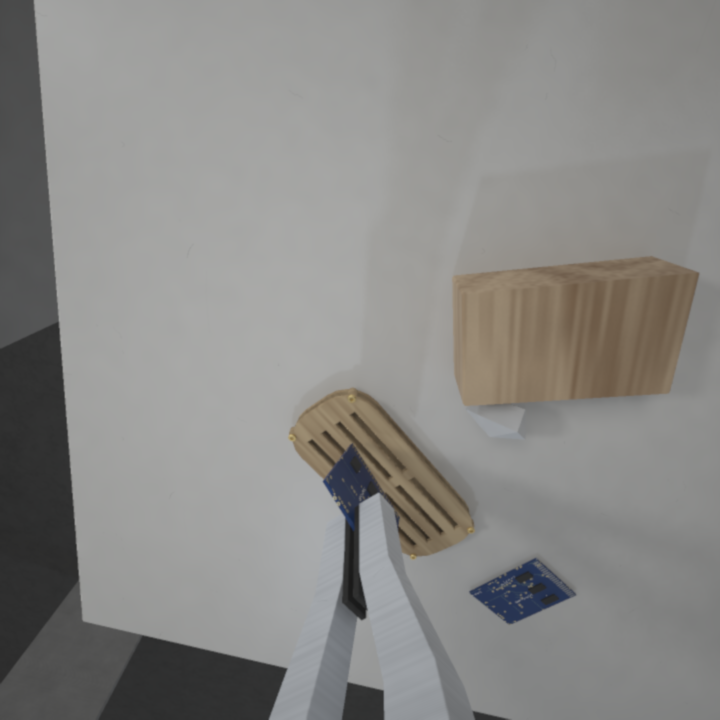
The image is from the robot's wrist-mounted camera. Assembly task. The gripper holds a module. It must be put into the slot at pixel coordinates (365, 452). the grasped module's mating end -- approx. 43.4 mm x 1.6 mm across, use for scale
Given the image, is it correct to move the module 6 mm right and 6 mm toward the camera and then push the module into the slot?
No. That move goes the wrong way. Swing the module's back end 7.6° right and 21.8° away from the camera, pivoting on its leading end. Twist it 2.4° counterclockwise, as seen from its back end. Move the module 6 mm left and 6 mm toward the camera. Then slide it straight in.
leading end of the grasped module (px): (374, 480)
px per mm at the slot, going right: 1.9
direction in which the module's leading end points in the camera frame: [0.18, -0.06, 0.98]
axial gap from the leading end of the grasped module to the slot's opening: 14 mm
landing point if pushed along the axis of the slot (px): (375, 461)
